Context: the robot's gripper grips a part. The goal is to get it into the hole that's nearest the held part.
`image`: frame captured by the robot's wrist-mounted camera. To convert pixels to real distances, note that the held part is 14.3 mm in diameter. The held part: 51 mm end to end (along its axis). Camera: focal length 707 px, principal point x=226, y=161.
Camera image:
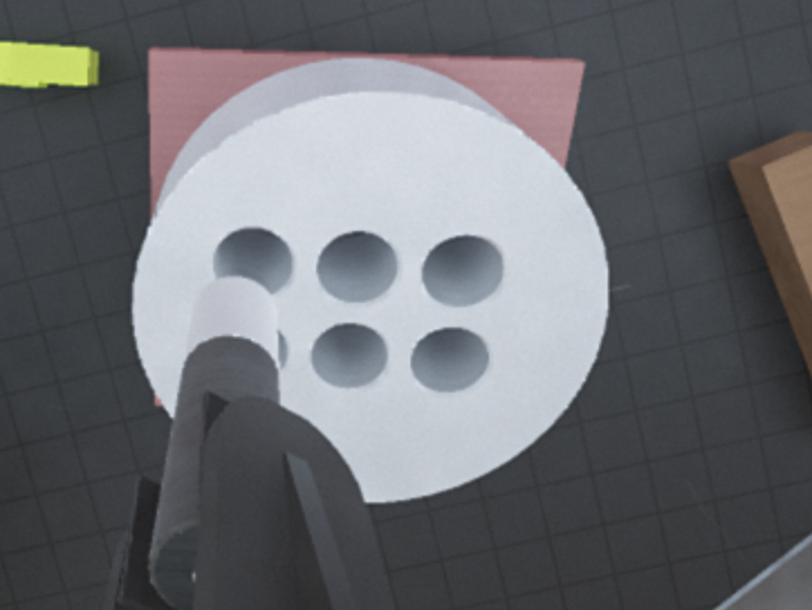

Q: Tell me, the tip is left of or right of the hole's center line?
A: left

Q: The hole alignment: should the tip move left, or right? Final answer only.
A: right

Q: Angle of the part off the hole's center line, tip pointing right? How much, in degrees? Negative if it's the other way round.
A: 0

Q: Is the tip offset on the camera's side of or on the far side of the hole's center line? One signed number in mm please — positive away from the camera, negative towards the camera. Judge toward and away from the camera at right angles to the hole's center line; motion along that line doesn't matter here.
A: -4.6

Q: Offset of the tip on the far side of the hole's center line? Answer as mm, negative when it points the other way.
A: -4.6
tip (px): x=234, y=313
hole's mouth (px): x=252, y=265
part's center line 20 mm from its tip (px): x=229, y=388
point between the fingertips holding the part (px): x=236, y=469
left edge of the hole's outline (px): x=212, y=264
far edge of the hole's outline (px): x=251, y=301
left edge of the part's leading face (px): x=192, y=311
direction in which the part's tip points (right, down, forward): [0.05, -0.33, 0.94]
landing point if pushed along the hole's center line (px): x=238, y=245
